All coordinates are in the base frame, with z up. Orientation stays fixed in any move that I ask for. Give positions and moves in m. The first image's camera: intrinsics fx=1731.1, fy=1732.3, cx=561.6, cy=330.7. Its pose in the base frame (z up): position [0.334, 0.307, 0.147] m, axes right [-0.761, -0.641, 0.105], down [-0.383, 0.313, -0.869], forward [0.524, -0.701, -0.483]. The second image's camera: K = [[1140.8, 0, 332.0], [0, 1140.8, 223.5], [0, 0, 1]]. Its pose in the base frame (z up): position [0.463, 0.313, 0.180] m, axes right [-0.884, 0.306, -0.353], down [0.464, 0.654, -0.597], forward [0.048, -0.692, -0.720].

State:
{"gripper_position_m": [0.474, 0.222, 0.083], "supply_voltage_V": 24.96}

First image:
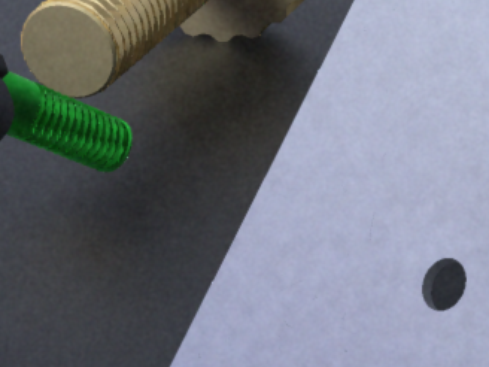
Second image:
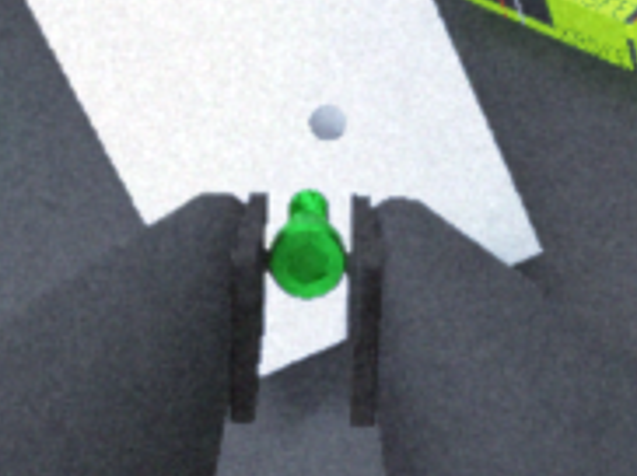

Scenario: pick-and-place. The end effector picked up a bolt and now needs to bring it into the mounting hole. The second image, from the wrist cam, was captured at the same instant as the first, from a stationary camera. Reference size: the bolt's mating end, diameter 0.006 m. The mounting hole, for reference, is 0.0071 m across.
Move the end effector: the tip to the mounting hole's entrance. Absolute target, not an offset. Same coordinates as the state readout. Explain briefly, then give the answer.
Now at [0.474, 0.222, 0.083]
Move by [-0.007, -0.046, -0.029]
x: 0.474 - 0.007 = 0.467
y: 0.222 - 0.046 = 0.176
z: 0.083 - 0.029 = 0.054
So: [0.467, 0.176, 0.054]
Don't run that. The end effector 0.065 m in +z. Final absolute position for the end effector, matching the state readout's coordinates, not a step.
[0.474, 0.222, 0.148]
